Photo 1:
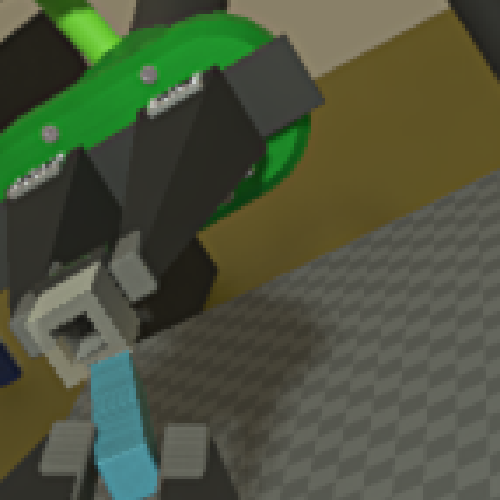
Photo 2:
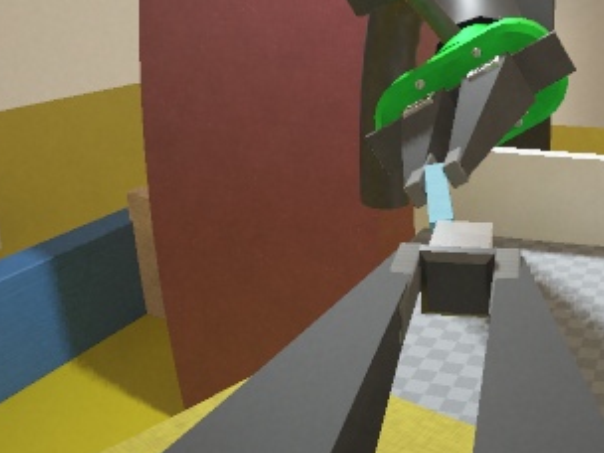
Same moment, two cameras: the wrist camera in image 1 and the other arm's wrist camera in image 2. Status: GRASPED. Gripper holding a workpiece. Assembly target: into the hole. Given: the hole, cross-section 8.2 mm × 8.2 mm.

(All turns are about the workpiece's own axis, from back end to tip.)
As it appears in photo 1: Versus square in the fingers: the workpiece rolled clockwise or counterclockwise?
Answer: Counterclockwise
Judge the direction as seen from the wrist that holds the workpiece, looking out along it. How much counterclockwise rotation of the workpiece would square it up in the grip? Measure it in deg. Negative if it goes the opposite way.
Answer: -22
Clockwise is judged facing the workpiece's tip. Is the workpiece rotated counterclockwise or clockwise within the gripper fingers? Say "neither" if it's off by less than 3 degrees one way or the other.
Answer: Clockwise
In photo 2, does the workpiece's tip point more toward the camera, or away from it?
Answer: Toward
